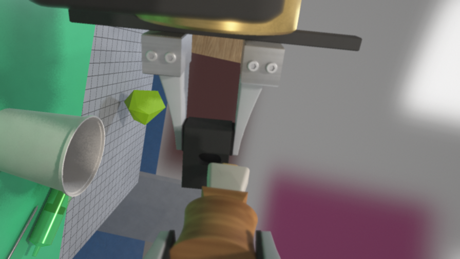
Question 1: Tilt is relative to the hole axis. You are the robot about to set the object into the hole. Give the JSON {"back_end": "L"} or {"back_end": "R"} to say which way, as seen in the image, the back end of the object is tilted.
{"back_end": "L"}
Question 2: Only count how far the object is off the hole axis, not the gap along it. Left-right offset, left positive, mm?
-10.4 mm
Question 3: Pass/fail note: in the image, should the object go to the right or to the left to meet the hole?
To the left
